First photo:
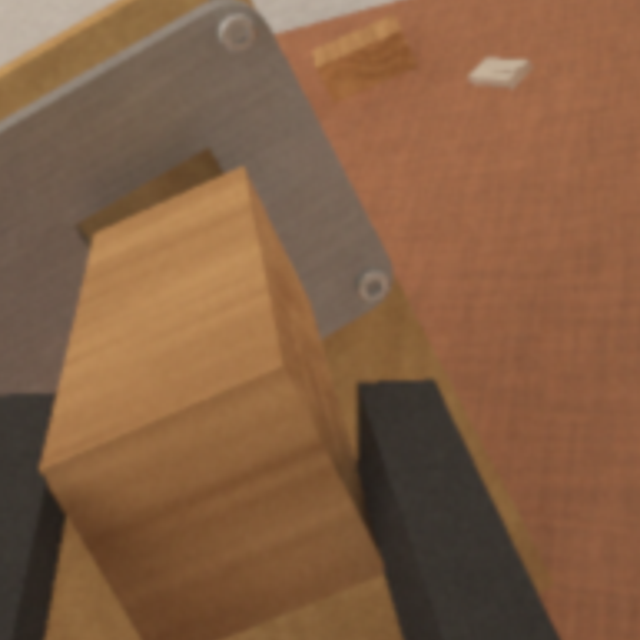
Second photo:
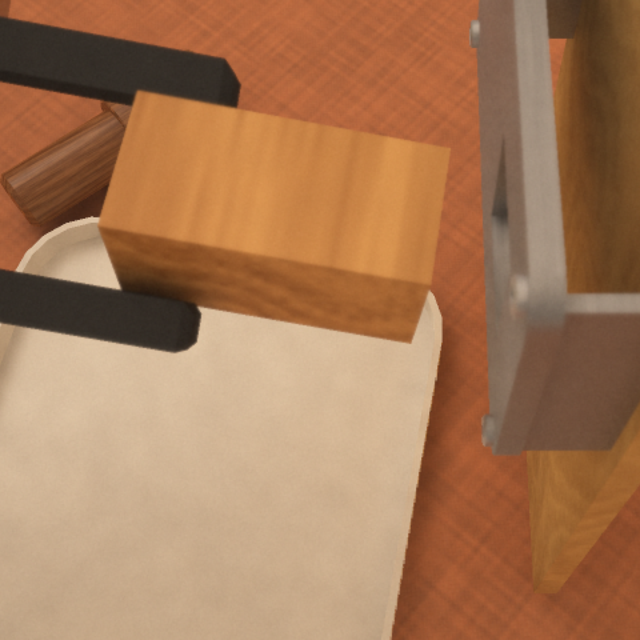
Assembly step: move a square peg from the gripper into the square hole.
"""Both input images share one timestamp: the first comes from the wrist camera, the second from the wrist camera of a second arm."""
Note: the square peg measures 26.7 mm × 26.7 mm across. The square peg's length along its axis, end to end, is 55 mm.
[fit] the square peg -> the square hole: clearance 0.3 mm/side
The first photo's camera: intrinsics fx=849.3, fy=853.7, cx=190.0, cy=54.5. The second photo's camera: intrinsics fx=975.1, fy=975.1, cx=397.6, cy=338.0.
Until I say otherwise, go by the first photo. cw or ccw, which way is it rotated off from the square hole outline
cw

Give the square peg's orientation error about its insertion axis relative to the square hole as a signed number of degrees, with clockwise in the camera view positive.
3°

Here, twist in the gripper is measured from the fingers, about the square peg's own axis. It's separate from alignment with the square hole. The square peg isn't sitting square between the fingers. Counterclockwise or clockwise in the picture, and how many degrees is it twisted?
Counterclockwise, 24°

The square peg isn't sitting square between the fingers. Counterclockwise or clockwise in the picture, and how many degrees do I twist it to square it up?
Clockwise, 24°

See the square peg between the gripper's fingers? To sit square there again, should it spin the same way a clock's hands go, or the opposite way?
It should spin the same way as a clock's hands, by 24°.

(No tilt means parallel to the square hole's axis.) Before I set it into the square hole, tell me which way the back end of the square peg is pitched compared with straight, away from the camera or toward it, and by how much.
Toward the camera by 6°

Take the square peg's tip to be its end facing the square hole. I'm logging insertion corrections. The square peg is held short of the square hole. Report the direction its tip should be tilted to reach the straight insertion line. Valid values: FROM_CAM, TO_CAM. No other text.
TO_CAM

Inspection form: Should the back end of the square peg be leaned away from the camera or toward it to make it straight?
The back end should be leaned 6° away from the camera.

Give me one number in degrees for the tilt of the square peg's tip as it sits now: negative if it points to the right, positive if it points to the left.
-9°

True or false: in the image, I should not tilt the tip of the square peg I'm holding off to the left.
False

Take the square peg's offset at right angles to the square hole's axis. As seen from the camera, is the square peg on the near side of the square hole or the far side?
near

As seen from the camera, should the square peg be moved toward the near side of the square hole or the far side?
far

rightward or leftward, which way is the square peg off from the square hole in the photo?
rightward

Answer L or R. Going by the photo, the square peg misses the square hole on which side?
R

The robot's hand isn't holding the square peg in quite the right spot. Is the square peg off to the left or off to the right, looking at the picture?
It's off to the right.
